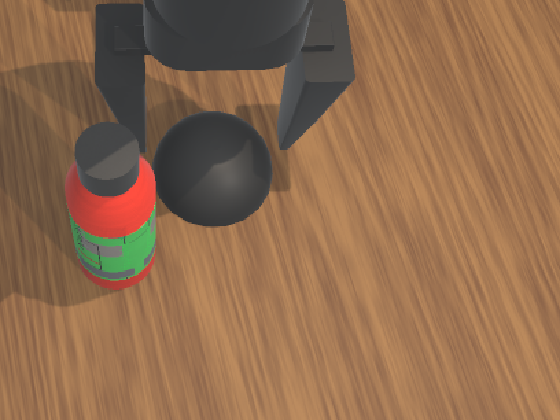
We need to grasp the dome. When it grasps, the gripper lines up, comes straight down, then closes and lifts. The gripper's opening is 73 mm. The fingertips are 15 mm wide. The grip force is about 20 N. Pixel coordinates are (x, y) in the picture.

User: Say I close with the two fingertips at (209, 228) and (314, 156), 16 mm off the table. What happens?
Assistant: A finger catches its edge, and pushes it aside.
